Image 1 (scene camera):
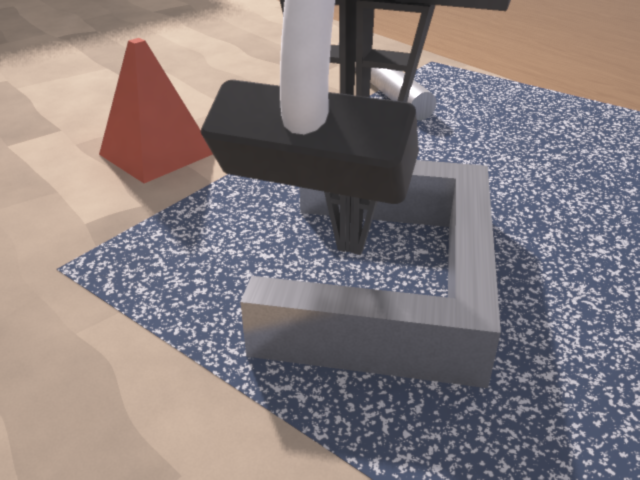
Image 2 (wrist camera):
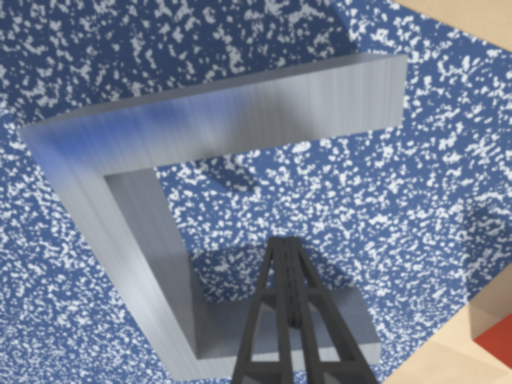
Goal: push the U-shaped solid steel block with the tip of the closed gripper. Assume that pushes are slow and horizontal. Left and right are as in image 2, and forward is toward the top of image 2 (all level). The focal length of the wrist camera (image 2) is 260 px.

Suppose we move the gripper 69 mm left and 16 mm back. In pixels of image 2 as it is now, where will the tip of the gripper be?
(131, 268)

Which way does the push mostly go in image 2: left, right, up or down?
left

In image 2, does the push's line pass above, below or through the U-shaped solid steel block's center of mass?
Through it

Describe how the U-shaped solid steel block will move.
It slides along with almost no turn.

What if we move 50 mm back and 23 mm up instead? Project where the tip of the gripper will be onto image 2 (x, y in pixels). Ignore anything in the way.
(281, 362)
